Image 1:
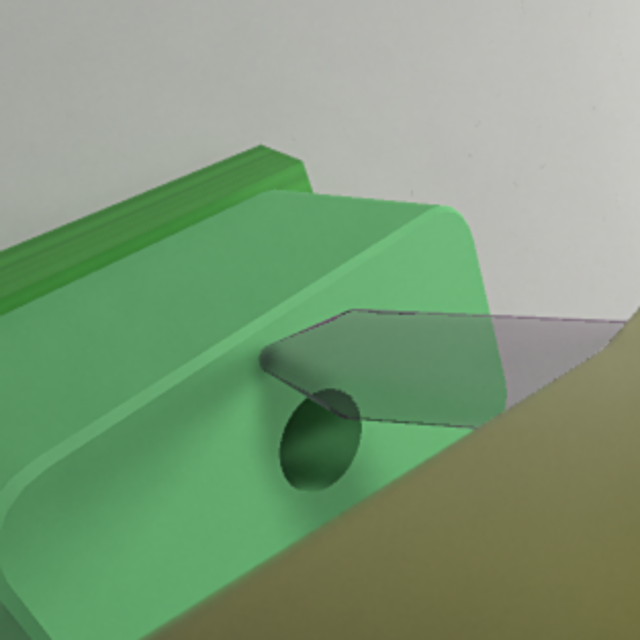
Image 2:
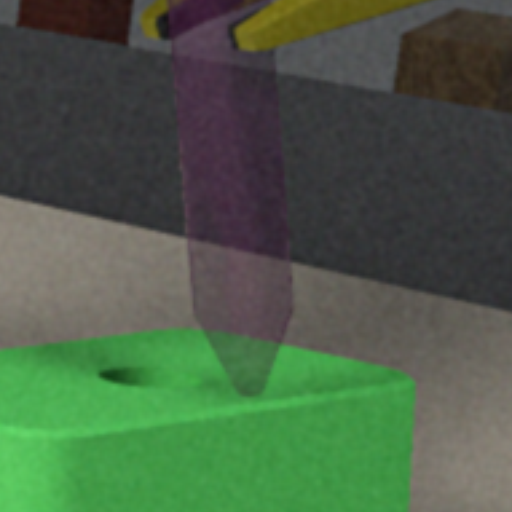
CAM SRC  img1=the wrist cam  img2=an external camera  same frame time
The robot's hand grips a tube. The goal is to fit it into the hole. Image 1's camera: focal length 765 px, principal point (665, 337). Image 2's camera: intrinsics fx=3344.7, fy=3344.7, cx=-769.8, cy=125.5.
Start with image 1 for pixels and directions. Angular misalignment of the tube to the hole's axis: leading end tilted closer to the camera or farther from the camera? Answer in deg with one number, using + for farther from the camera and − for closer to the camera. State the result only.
-7
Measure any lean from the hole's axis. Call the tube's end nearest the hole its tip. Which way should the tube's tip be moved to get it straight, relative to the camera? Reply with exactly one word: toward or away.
away
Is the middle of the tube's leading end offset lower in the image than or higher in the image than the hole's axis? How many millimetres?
10.7 mm higher
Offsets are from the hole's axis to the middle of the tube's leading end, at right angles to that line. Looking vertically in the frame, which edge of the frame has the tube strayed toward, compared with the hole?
The top edge
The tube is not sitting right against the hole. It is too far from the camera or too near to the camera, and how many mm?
Too near to the camera, by 16.3 mm.
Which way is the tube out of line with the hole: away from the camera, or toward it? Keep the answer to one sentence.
It is out of line toward the camera.
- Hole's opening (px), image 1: (323, 440)
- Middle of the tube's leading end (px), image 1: (268, 358)
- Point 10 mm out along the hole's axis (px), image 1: (369, 451)
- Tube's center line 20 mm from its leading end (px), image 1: (386, 365)
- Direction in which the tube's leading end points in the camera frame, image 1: [-0.98, -0.05, 0.21]
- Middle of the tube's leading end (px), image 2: (250, 392)
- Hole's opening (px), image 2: (150, 377)
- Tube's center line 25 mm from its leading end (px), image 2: (238, 252)
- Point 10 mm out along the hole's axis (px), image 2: (152, 321)
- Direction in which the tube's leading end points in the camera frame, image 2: [0.14, 0.97, 0.21]
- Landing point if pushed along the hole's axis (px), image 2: (249, 395)
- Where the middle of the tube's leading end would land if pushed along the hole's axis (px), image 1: (266, 358)
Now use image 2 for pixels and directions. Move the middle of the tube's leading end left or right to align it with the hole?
Left
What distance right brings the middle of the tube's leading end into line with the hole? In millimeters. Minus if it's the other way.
-16.7
